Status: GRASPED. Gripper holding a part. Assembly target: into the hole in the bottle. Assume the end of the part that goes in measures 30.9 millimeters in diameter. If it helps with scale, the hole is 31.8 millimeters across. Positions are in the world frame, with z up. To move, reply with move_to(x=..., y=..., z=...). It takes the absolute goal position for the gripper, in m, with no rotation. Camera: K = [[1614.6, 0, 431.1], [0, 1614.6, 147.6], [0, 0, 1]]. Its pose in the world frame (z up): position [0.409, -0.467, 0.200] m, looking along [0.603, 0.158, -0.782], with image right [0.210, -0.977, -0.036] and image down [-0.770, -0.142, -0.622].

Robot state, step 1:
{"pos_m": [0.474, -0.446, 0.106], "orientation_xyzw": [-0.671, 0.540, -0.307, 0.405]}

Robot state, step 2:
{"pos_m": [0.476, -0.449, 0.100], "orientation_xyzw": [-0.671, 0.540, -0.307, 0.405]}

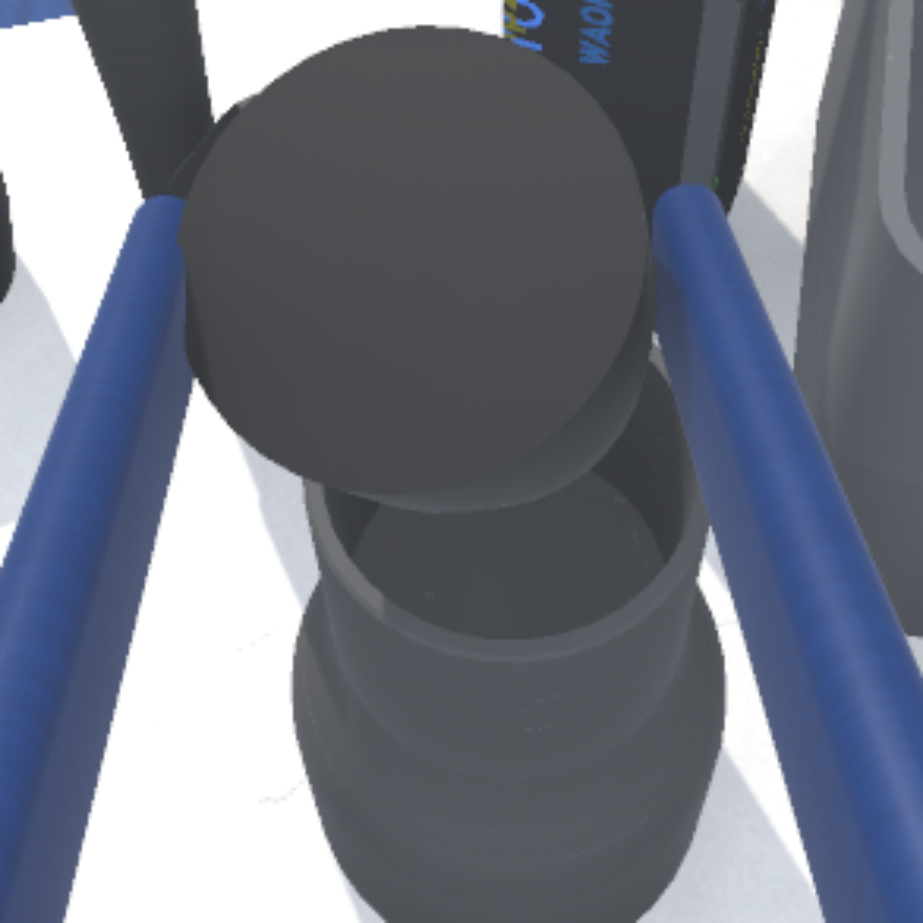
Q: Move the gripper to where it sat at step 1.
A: move_to(x=0.474, y=-0.446, z=0.106)

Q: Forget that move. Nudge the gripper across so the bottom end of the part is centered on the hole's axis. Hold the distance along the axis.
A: move_to(x=0.471, y=-0.451, z=0.100)

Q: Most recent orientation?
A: [-0.671, 0.540, -0.307, 0.405]

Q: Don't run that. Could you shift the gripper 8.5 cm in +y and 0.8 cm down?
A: move_to(x=0.476, y=-0.364, z=0.092)
